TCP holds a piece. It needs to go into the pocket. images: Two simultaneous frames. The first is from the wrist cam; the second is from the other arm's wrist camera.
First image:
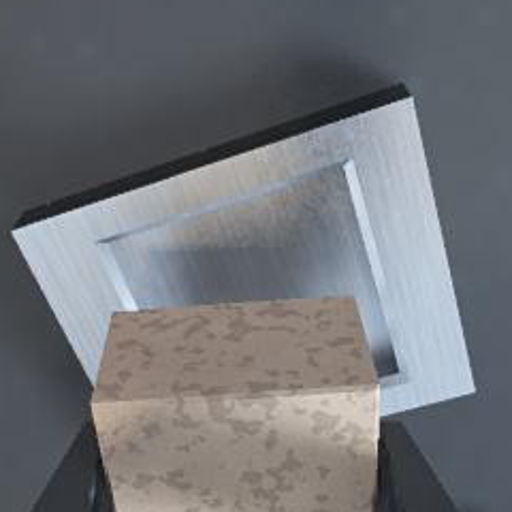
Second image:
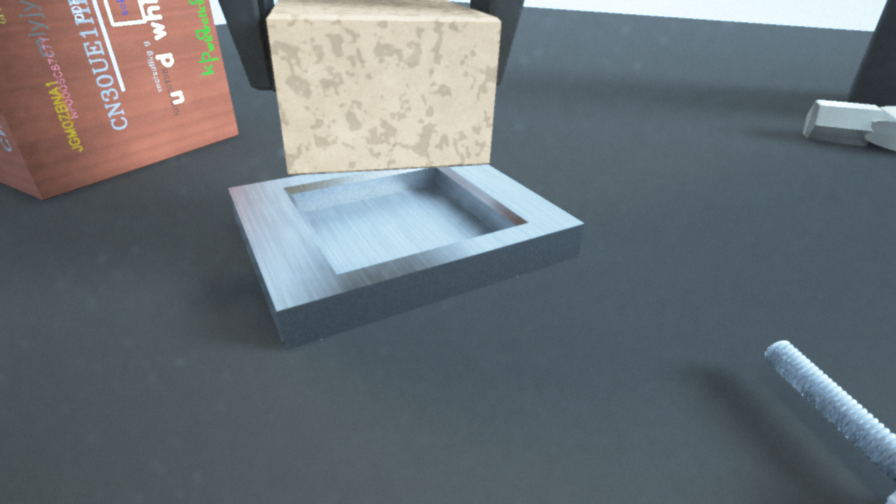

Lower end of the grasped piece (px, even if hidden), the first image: [240, 400]
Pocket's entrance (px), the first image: [260, 315]
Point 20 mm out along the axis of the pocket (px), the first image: [261, 362]
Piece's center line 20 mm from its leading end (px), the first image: [242, 460]
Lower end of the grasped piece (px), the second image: [380, 139]
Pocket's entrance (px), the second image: [398, 204]
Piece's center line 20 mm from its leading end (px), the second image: [378, 61]
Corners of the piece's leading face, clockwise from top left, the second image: [295, 118], [442, 114], [485, 165], [291, 175]
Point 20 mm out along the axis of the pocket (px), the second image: [395, 141]
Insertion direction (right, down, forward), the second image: [-0.01, 0.85, 0.52]
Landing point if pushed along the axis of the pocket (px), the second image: [385, 215]
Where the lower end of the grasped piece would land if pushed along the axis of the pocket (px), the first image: [241, 343]

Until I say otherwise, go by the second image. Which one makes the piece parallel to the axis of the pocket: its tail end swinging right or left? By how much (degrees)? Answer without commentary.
Left, 2 degrees

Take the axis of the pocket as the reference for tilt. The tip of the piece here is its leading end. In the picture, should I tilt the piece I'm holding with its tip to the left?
No

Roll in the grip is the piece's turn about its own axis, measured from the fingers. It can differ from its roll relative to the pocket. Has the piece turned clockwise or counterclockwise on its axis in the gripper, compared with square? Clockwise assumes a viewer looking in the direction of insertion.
Counterclockwise

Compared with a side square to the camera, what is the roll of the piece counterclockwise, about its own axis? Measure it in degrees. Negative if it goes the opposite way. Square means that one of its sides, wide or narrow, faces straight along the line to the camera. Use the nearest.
6

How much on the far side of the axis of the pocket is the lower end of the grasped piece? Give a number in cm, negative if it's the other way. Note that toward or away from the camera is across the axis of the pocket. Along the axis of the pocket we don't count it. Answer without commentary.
-0.8

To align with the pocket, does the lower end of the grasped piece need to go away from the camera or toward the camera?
Away

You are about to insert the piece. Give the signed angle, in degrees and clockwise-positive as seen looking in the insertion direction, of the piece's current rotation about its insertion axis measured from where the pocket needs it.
+15°

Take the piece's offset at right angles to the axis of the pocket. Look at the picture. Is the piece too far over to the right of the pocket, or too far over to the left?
left

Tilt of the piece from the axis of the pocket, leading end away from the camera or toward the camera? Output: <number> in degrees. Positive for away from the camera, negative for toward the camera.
0

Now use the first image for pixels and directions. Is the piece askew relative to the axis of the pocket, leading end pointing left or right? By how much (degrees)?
Left, 2 degrees

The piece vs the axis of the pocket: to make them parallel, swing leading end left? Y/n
No

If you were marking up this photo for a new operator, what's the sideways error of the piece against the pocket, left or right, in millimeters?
Left, 4 mm

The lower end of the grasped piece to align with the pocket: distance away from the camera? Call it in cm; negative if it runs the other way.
-0.7
